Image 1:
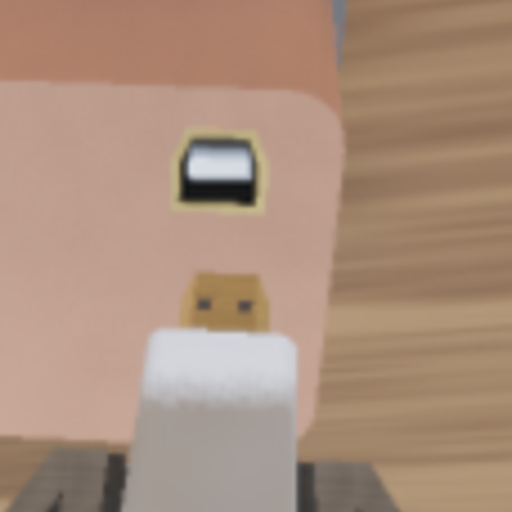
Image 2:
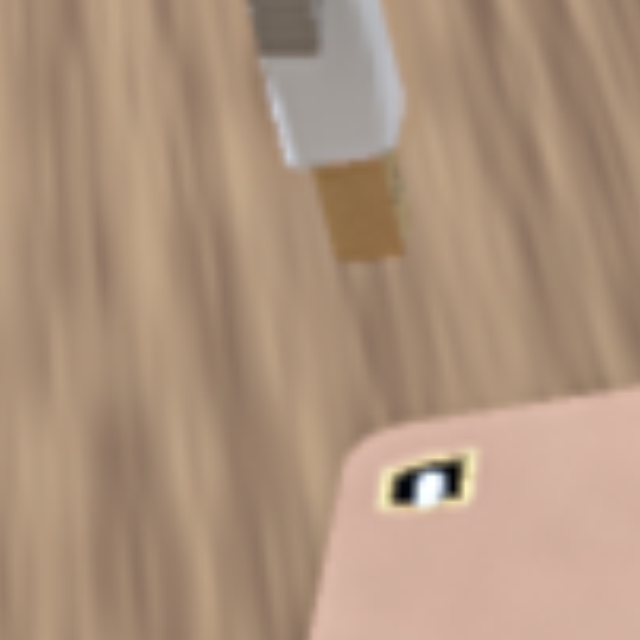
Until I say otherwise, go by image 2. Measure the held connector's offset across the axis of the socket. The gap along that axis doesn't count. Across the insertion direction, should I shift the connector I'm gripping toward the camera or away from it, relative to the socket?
I should shift it toward the camera.

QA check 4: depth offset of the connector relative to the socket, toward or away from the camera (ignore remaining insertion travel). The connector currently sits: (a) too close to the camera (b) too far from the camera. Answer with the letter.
b

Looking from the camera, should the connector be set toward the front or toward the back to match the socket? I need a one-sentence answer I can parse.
It should be set toward the front.
